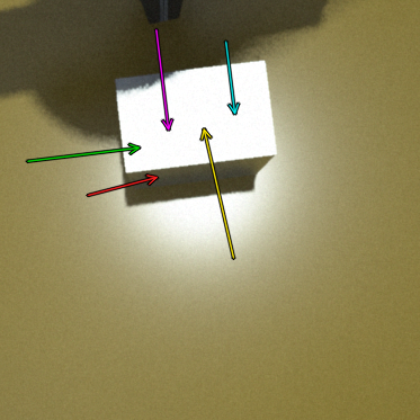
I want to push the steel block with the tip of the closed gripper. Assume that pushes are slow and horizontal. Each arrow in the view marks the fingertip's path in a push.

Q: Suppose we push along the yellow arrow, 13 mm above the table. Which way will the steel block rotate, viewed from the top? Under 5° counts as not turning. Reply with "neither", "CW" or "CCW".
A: CCW

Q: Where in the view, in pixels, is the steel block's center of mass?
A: [193, 131]

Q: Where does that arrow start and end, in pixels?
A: From [233, 257] to [204, 129]
